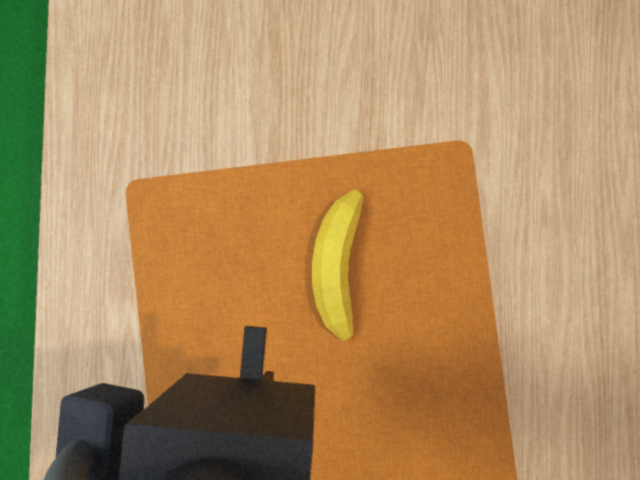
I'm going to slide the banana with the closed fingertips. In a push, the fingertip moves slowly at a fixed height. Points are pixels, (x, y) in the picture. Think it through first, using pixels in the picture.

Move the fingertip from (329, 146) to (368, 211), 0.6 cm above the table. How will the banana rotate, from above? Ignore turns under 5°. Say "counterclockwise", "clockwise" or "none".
Center of mass: (335, 263)
Looking along the push, its line passes 4.9 cm left of the center of mass.
Pushing on the left turns it clockwise.
Answer: clockwise
